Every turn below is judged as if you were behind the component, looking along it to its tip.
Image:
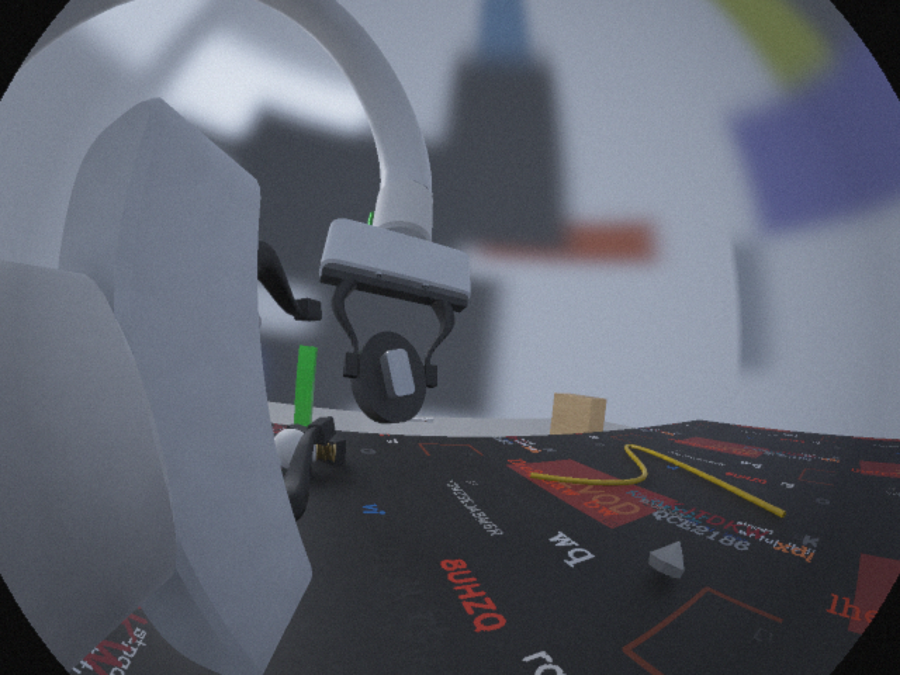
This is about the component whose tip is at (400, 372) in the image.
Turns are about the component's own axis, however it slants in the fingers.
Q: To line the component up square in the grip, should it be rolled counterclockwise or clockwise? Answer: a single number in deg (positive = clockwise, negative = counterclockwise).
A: -16.5

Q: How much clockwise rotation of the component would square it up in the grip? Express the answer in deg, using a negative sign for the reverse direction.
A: -16.5
